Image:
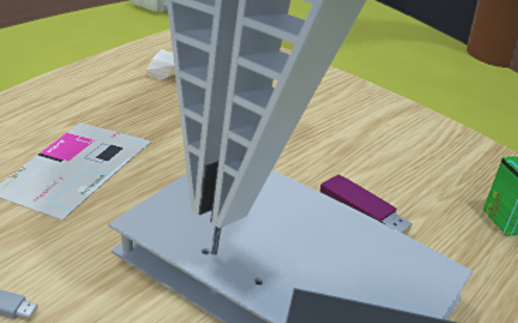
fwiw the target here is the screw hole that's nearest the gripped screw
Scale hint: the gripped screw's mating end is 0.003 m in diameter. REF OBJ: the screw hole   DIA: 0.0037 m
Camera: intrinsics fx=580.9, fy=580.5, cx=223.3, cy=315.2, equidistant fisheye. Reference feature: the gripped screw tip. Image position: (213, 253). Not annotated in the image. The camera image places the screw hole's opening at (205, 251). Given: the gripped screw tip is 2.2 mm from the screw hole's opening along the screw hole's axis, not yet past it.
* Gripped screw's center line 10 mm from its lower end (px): (216, 234)
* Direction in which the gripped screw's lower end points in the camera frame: [-0.14, 0.73, 0.67]
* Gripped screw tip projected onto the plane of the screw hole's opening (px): (213, 257)
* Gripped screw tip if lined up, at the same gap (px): (206, 247)

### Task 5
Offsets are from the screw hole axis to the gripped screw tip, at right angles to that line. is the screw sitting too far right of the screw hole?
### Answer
yes

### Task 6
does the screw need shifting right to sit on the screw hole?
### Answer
no

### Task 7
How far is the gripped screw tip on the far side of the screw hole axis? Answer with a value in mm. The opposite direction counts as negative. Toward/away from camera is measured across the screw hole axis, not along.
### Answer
-4.0

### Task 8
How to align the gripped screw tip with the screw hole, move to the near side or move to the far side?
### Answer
Far side
